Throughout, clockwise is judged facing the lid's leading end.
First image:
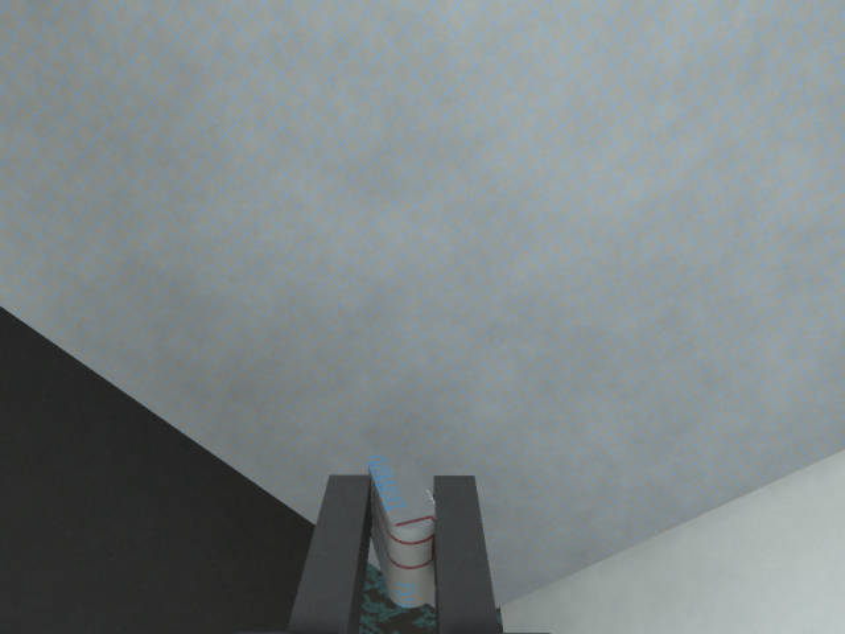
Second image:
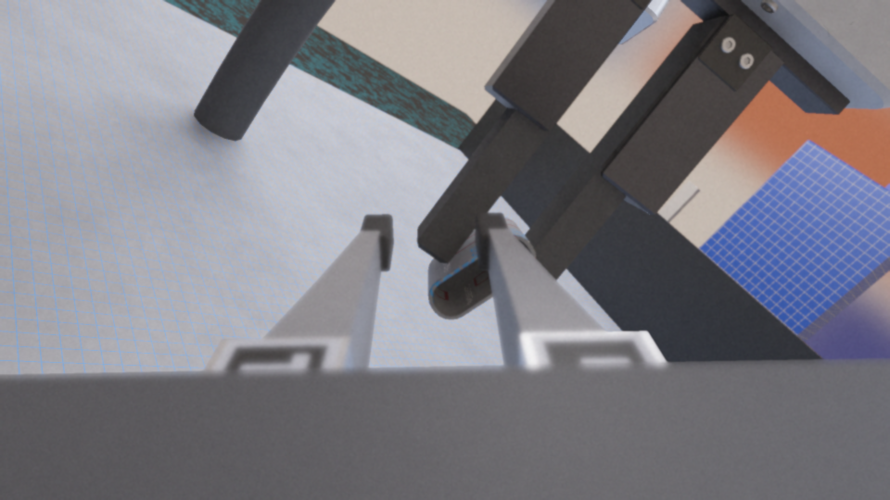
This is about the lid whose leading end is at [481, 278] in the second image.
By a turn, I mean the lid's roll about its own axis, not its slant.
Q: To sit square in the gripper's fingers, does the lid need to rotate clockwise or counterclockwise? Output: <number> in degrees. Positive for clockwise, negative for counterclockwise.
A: -19
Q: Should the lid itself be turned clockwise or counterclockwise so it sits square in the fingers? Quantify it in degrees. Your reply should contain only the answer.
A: 19° counterclockwise
